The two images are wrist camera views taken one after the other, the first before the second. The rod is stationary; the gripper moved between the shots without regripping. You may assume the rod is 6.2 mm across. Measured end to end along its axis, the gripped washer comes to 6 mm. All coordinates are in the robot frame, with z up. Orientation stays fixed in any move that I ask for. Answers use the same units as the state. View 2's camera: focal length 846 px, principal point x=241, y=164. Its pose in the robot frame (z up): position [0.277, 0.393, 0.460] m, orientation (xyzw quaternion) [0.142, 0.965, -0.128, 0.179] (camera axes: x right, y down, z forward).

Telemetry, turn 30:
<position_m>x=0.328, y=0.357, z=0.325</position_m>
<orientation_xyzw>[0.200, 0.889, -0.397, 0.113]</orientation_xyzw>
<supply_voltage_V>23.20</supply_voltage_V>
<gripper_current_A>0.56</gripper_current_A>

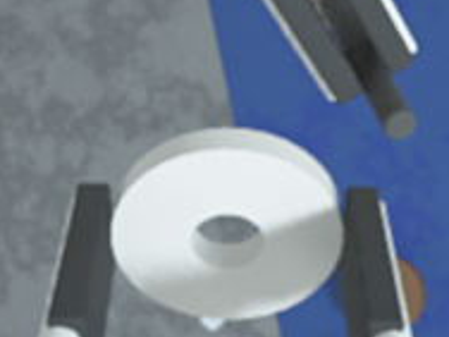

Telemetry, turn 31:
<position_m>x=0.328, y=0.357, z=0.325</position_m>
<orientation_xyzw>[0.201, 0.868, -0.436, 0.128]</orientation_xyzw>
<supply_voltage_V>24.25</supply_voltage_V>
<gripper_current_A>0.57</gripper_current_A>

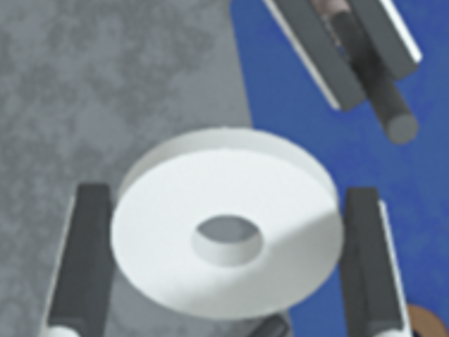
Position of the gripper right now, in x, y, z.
x=0.328, y=0.357, z=0.325
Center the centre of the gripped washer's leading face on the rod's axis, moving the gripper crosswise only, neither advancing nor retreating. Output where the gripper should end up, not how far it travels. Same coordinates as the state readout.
x=0.294, y=0.354, z=0.317
